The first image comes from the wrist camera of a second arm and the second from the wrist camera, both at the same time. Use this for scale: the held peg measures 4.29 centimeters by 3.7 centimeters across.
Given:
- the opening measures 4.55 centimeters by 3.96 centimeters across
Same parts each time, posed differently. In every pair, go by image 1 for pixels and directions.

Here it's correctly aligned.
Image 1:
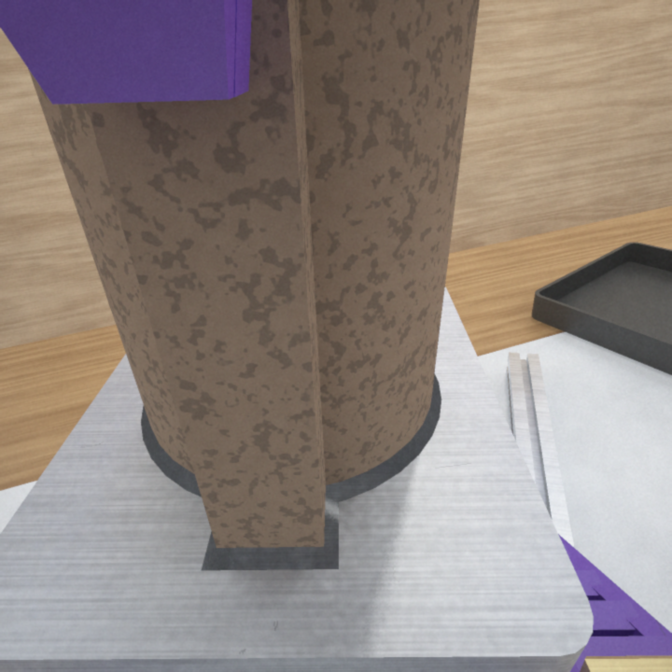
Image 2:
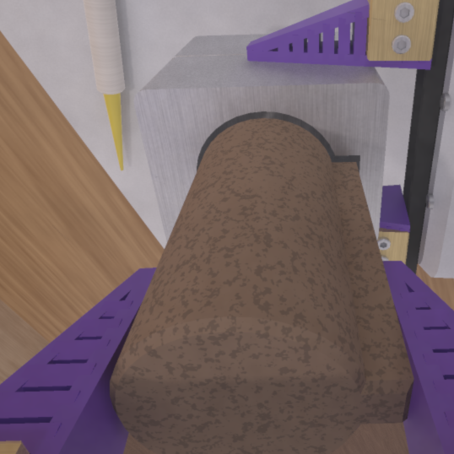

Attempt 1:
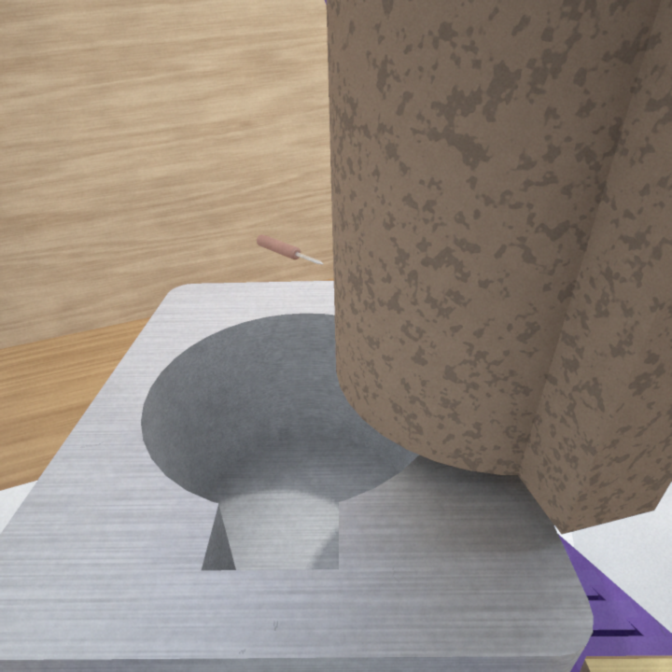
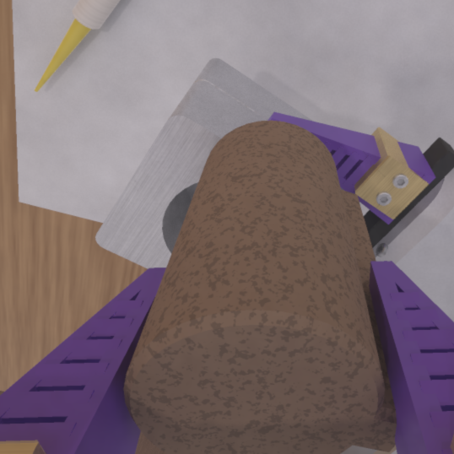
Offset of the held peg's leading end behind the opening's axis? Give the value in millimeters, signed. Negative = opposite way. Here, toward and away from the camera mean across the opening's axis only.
3.2
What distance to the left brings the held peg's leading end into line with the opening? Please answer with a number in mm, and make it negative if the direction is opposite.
24.1
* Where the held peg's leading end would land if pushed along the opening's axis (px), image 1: (471, 379)
